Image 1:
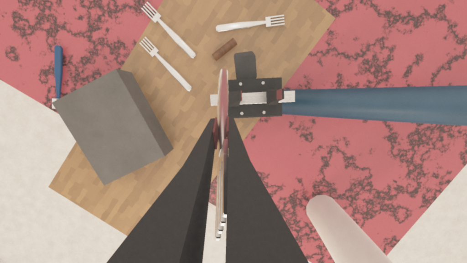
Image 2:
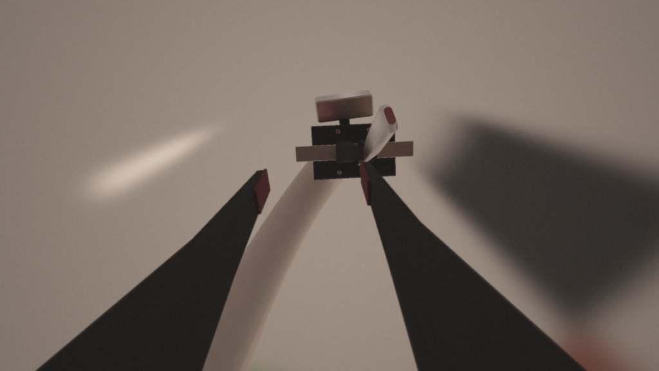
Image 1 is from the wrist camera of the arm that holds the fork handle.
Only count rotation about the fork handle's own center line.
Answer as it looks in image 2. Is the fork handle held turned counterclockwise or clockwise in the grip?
counterclockwise
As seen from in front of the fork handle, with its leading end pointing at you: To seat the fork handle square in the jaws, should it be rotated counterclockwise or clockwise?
clockwise
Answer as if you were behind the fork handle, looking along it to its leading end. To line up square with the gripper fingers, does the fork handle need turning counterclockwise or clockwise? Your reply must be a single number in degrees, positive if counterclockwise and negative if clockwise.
16
